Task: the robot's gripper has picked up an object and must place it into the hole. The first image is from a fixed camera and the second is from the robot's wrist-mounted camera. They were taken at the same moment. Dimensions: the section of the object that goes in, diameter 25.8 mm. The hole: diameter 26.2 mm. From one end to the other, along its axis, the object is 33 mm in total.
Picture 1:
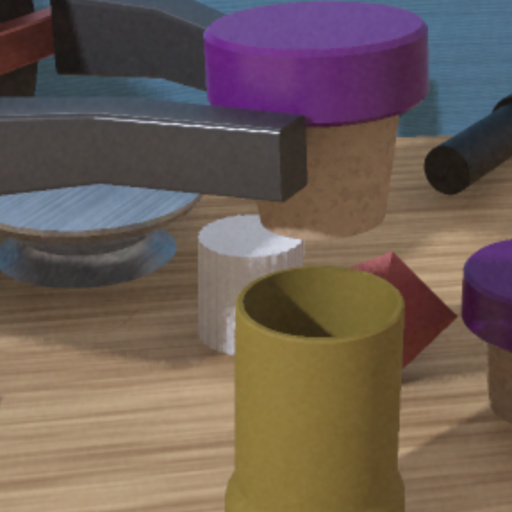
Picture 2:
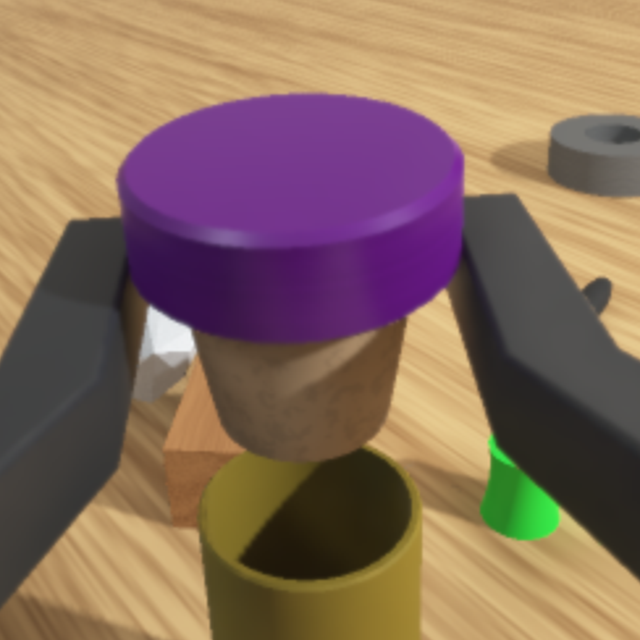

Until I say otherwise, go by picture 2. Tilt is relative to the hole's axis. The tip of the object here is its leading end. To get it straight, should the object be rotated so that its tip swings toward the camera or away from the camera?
Toward the camera
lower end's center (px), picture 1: (323, 216)
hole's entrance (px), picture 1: (320, 300)
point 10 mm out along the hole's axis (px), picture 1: (321, 246)
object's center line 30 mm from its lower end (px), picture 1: (317, 42)
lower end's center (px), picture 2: (303, 402)
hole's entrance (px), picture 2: (309, 502)
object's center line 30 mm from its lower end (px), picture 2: (290, 179)
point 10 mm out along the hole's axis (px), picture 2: (305, 440)
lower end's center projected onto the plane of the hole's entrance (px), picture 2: (309, 502)
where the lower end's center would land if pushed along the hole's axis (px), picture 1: (321, 300)

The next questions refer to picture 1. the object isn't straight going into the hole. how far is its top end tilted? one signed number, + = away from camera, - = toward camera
+1.8°

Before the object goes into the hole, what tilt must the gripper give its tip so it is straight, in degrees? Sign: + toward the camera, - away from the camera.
-1.8°
